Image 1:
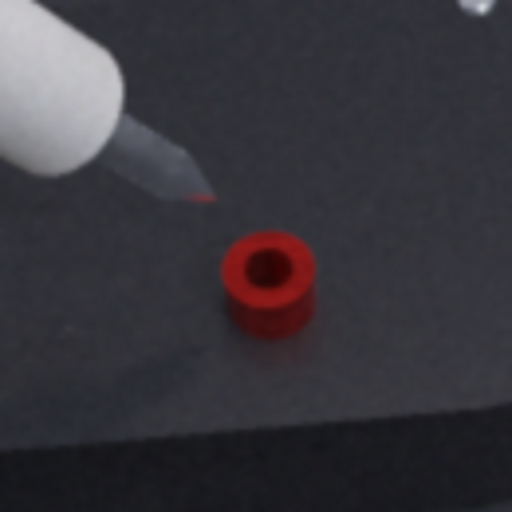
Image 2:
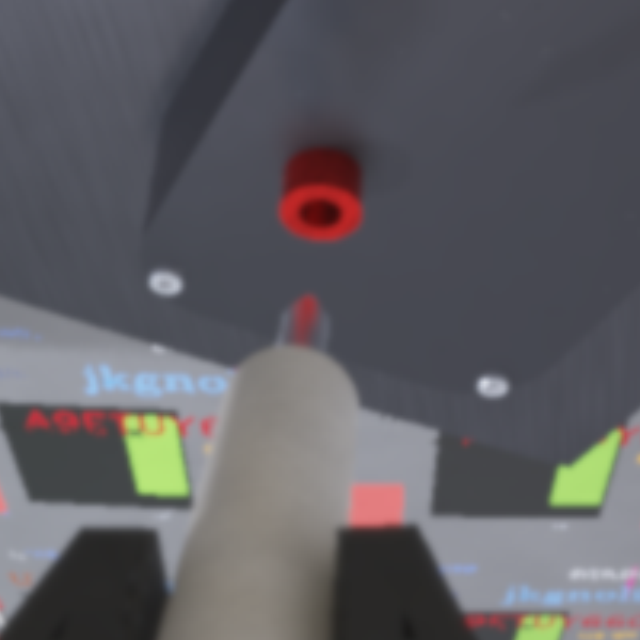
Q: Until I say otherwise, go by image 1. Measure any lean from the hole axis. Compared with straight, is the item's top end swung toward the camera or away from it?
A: The top end is swung toward the camera.
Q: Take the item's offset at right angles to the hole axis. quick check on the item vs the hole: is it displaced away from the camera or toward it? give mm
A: toward the camera, 2.5 mm
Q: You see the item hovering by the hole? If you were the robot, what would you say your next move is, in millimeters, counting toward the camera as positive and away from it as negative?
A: -2.5 mm
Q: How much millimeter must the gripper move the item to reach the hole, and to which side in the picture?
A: 4.7 mm to the right
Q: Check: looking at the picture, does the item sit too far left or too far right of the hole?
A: Too far left
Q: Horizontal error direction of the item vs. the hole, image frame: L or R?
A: L
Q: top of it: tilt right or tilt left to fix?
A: right
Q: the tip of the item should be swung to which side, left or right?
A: left
